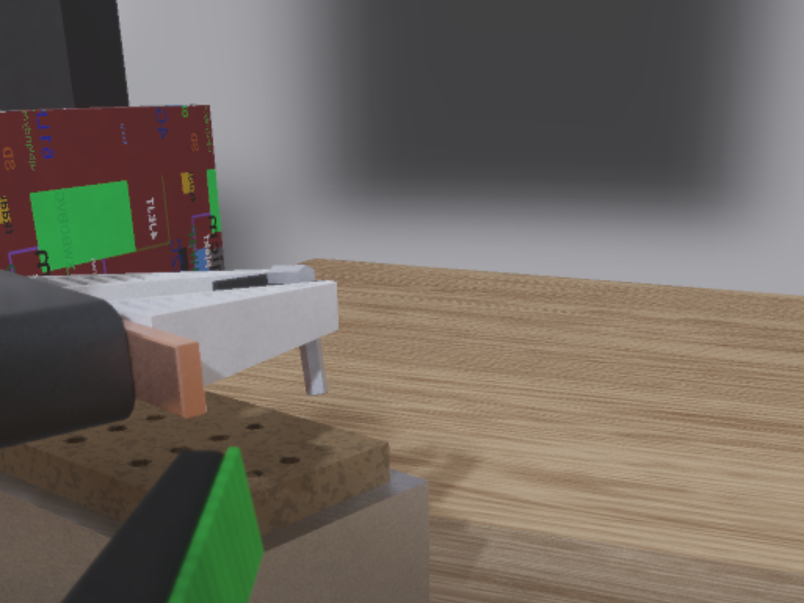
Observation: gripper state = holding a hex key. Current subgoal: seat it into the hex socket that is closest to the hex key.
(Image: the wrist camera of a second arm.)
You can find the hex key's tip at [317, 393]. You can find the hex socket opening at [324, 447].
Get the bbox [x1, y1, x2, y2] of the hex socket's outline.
[314, 443, 335, 450]
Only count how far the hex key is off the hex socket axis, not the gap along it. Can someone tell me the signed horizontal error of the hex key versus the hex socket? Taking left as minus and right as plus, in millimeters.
-1 mm
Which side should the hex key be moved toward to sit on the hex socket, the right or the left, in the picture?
right
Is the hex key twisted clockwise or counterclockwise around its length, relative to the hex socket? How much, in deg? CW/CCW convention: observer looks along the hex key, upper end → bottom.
Unclear from this view: somewhere between 13.0 degrees clockwise and 21.0 degrees counterclockwise. A closer look or another angle would help.
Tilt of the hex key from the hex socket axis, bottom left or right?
right
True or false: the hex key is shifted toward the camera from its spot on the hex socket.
True
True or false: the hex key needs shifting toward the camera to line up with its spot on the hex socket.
False
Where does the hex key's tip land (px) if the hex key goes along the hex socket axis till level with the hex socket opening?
[320, 450]
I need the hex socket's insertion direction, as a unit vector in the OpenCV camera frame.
[-0.02, 0.91, 0.41]
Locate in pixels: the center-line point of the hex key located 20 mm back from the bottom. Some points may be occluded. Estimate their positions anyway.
[307, 327]
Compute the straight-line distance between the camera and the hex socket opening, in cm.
32.1 cm
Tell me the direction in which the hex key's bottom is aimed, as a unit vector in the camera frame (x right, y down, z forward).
[0.09, 0.94, 0.32]
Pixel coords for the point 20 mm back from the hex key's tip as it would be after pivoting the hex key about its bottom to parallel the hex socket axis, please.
[313, 328]
